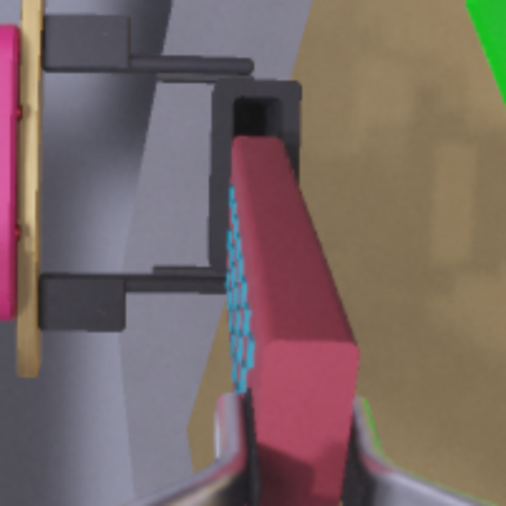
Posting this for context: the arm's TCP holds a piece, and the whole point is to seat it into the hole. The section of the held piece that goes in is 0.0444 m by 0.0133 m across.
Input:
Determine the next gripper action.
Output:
Tilt the piece's tail end 16° up in the image, pivoting on its leading end. Shift the piece 1.9 mm right and 11.0 mm up in the image. Then push it straight in.

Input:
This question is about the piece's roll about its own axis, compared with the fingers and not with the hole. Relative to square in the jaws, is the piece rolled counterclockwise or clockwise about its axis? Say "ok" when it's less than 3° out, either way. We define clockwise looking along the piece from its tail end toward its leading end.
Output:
ok

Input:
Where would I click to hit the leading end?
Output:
(253, 217)

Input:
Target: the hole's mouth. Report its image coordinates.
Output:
(256, 176)

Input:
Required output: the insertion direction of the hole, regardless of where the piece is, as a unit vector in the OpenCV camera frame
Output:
[0.02, -0.11, 0.99]

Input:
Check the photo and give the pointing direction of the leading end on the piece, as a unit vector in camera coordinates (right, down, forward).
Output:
[0.04, -0.37, 0.93]

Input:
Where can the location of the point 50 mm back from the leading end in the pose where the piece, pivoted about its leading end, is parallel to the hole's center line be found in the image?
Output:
(272, 229)

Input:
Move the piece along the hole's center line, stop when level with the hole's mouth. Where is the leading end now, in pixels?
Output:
(249, 214)
